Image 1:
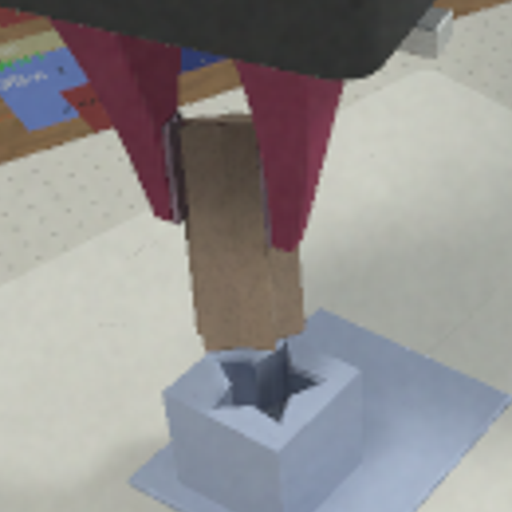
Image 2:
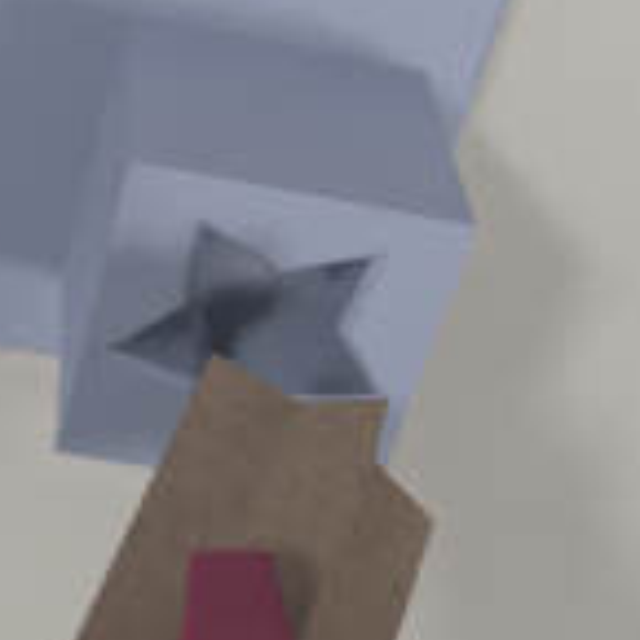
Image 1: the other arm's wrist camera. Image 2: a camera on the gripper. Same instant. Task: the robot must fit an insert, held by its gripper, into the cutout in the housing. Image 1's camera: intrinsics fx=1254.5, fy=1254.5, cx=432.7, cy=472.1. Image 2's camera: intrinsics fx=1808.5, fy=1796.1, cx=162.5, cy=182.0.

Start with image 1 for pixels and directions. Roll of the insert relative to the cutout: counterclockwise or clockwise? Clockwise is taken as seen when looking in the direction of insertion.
counterclockwise
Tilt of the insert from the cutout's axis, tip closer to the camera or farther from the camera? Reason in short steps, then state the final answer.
If it were straight, the insert would be seen about 49° from end-on
It's seen about 74° from end-on
Its tail end leans 74 - 49 = 25° farther from the camera, so its tip points closer to the camera
So: closer
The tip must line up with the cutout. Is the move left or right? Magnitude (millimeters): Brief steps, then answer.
Tip at (248, 339), cutout at (262, 381)
Gap along the axis ≈ 15.3 mm
Pushed straight in, it lands at (253, 387)
Its miss has a component of 9.9 px left
Scale that way ≈ 4.17 px/mm
Offset = 9.9 / 4.17 = 2.4 mm
So: 2.4 mm right
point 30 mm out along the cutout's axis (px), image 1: (253, 283)
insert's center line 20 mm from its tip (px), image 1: (240, 254)
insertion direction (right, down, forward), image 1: [-0.03, 0.68, 0.74]
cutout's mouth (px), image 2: (258, 343)
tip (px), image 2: (299, 451)
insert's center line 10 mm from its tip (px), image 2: (265, 536)
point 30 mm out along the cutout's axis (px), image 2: (283, 552)
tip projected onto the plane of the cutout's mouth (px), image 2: (285, 353)
